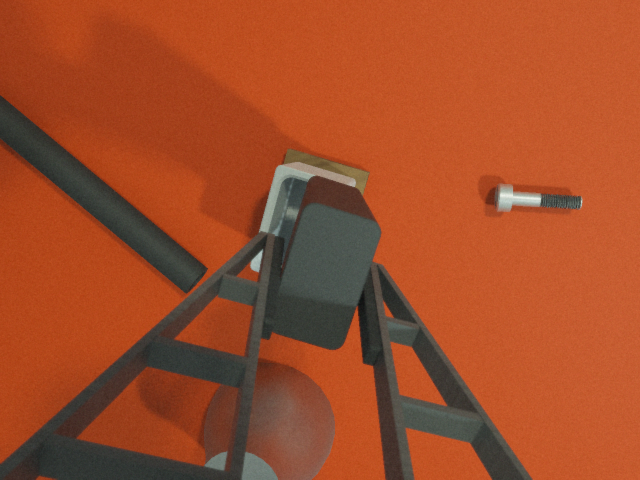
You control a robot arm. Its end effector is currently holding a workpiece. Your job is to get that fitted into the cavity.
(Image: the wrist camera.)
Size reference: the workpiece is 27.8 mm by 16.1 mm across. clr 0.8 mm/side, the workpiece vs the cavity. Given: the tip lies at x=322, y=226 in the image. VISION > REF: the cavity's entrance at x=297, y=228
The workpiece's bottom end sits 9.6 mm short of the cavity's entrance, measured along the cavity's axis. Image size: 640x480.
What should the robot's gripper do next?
Swing the workpiece's back end 8° left, pivoting on its tip. Move the workpiece 9.2 mm left and 2.1 mm down in the image. Then guide it straight in.
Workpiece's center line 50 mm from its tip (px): x=323, y=267
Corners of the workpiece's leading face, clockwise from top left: x=310, y=173, x=363, y=189, x=334, y=278, x=282, y=262
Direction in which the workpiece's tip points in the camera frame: [0.00, -0.19, 0.98]
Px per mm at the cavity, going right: 3.2
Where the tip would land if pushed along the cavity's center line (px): x=327, y=222
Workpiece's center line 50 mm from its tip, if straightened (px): x=289, y=260
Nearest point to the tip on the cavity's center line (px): x=291, y=233
